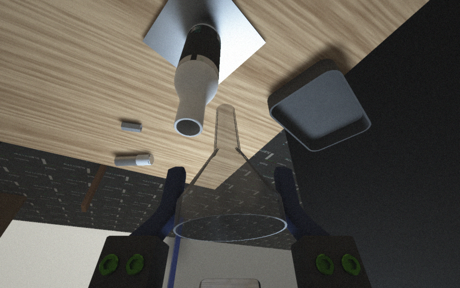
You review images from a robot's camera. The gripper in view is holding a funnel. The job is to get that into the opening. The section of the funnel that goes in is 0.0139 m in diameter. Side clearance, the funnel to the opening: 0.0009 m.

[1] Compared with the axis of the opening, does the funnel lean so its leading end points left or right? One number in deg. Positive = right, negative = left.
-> -3

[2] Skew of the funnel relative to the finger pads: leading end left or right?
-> Left

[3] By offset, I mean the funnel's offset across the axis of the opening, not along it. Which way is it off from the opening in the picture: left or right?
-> Right

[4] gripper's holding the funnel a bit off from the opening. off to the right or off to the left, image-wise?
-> to the right

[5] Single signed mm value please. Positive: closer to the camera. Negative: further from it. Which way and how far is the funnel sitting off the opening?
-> 20.0

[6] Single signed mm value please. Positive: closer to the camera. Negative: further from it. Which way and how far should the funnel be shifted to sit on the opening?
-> -20.0
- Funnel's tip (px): (225, 110)
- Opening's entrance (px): (188, 128)
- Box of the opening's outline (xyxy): [176, 119, 200, 135]
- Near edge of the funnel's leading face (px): (227, 103)
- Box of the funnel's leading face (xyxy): [216, 103, 234, 117]
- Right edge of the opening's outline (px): (200, 129)
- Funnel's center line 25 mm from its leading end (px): (226, 144)
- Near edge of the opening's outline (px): (188, 119)
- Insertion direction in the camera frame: [0.00, -0.78, 0.62]
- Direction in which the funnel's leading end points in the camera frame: [-0.04, -0.80, 0.60]
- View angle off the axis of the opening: 49°
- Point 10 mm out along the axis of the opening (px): (186, 139)
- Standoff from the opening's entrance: 0.4 mm
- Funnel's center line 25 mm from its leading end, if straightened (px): (224, 143)
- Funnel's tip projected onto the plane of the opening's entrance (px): (225, 110)
